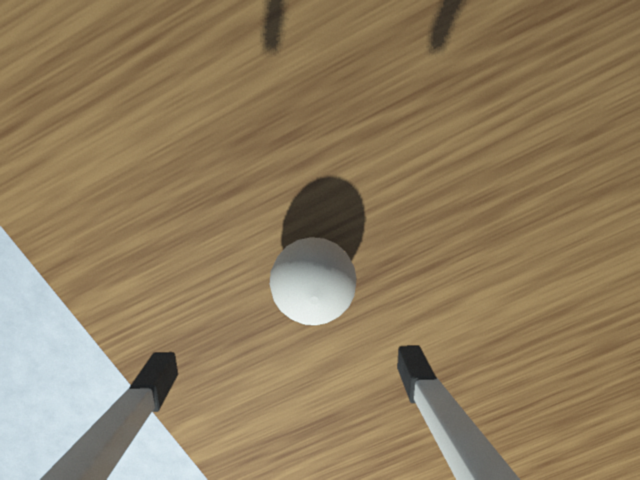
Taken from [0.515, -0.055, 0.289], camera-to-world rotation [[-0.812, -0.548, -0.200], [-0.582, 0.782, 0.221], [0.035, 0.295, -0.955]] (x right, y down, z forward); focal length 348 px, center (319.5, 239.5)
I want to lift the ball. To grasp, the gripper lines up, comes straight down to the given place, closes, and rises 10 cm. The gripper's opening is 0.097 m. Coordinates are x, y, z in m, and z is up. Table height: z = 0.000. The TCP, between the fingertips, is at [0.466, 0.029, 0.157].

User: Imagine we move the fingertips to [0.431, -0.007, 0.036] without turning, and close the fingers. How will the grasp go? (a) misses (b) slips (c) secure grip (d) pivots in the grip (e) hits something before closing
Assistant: e
